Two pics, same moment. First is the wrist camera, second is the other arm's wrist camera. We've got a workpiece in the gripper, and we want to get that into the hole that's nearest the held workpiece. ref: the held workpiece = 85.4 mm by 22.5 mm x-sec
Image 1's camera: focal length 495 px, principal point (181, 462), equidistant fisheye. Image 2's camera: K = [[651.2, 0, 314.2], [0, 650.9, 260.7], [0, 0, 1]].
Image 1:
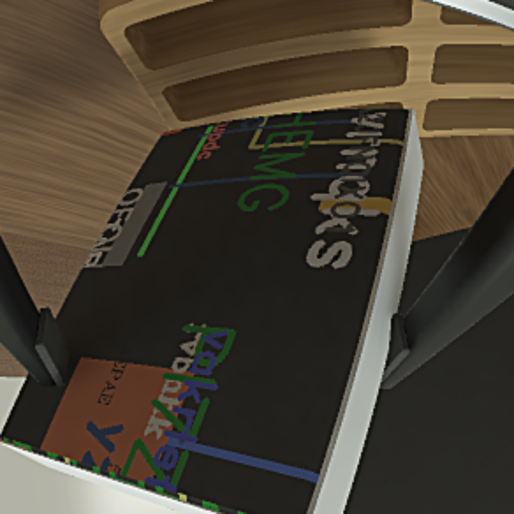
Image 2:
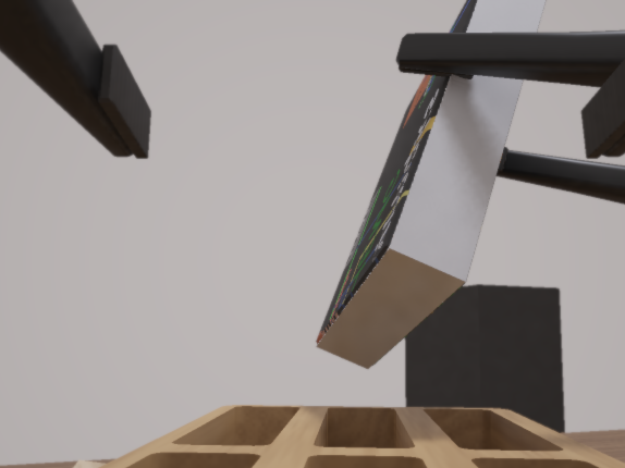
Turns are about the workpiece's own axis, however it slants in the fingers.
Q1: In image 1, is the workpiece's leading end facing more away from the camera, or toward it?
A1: Away
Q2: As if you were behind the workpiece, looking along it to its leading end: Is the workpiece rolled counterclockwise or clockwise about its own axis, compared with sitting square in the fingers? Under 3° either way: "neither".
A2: Counterclockwise
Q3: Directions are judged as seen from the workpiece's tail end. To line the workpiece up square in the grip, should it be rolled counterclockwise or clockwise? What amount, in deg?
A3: Clockwise, 29°
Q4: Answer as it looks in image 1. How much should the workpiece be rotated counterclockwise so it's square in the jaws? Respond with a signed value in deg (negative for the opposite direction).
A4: -29
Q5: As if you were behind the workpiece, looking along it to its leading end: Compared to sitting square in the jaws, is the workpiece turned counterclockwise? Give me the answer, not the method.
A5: Yes
